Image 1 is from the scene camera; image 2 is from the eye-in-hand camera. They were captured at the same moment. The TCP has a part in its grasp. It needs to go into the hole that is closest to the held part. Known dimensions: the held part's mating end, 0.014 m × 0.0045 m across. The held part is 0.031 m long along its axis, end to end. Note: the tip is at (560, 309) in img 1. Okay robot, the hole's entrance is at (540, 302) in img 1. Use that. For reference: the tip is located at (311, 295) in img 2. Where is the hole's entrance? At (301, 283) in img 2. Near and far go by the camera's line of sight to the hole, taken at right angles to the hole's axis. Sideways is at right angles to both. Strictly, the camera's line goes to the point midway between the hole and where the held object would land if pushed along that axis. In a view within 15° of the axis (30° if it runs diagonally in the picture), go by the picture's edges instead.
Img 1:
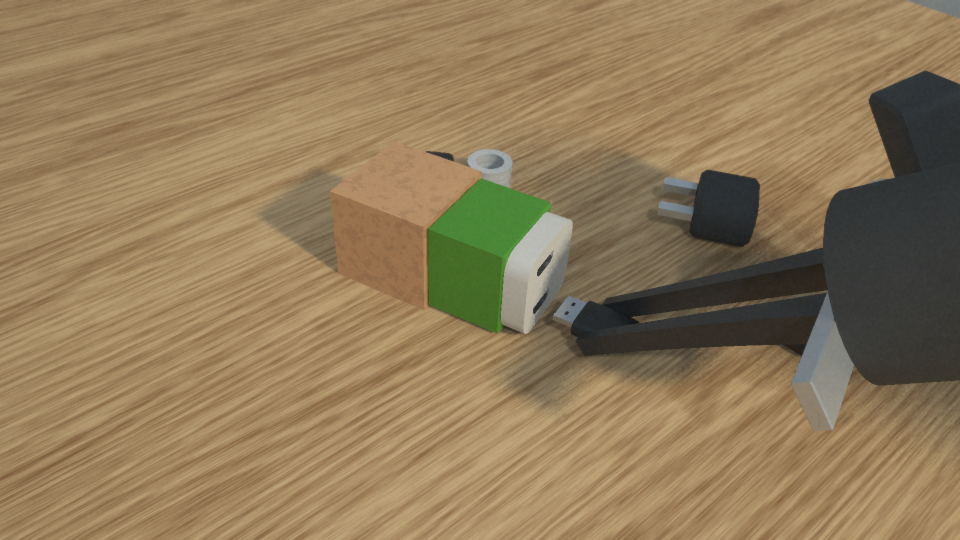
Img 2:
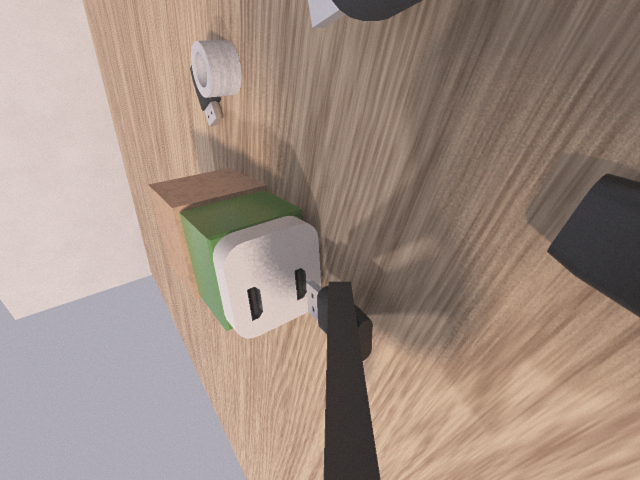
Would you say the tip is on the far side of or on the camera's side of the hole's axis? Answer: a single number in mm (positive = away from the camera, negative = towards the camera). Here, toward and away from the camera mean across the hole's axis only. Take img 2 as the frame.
-0.3
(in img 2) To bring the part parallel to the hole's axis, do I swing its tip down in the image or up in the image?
down
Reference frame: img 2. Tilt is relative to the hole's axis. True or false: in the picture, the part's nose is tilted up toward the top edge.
True
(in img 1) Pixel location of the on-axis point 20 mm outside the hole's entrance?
(584, 320)
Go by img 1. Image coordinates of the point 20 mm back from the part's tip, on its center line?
(605, 326)
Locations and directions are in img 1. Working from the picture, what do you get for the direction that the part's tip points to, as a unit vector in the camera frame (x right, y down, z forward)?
[-0.86, -0.34, 0.39]
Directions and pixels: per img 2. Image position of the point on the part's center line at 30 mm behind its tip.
(362, 339)
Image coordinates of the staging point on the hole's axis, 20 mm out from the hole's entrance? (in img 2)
(330, 306)
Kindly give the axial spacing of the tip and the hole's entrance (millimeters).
9.0 mm
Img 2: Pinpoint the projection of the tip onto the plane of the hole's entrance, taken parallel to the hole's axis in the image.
(299, 285)
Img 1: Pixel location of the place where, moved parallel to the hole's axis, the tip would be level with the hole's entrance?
(540, 301)
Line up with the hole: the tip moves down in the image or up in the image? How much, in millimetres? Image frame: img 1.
down, 0.5 mm
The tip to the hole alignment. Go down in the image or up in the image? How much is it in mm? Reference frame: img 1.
down, 0.5 mm
